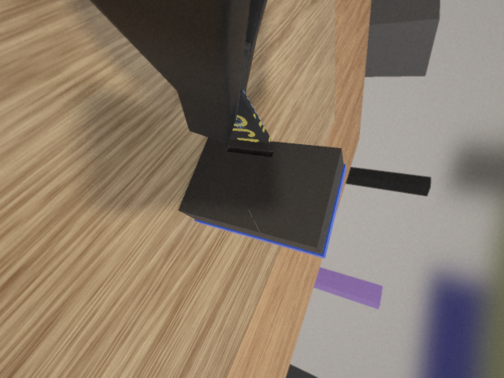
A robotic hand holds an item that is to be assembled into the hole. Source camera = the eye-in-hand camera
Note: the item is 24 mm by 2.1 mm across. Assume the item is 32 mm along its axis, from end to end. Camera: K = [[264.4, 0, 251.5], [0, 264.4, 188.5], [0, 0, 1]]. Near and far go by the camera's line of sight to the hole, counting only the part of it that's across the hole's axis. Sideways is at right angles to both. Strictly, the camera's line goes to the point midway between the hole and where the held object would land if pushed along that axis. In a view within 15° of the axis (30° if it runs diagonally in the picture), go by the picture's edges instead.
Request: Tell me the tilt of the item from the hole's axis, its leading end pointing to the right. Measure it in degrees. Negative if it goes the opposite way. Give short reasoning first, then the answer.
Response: Leading end at (246, 139)
10 mm back along its center line: (237, 127)
If it were straight, that would be at (237, 126)
The difference has a component of 0.4 px to the left
At about 2.39 px/mm, that's 0.4 / 2.39 = 0.2 mm
Its rear end leans asin(0.2 / 10) = 1° that way, so its leading end points to the right
=> 1

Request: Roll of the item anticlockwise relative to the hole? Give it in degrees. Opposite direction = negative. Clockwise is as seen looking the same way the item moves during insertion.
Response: 1

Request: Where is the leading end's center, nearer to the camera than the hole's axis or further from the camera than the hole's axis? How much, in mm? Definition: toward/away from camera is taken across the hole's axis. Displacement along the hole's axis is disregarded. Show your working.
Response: Leading end at (246, 139), hole at (248, 151)
Gap along the axis ≈ 8.0 mm
Pushed straight in, it lands at (252, 148)
Its miss has a component of 0.3 px further from the camera
Scale that way ≈ 1.67 px/mm
Offset = 0.3 / 1.67 = 0.2 mm
=> 0.2 mm further

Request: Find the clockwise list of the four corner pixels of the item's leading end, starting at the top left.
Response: (225, 135), (271, 139), (270, 143), (223, 139)

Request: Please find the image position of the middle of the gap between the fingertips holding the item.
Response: (218, 110)

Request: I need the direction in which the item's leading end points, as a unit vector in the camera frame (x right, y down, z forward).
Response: [0.36, 0.36, 0.86]

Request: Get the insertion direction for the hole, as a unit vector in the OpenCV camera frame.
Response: [0.35, 0.37, 0.86]

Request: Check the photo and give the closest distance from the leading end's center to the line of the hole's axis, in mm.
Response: 2.4
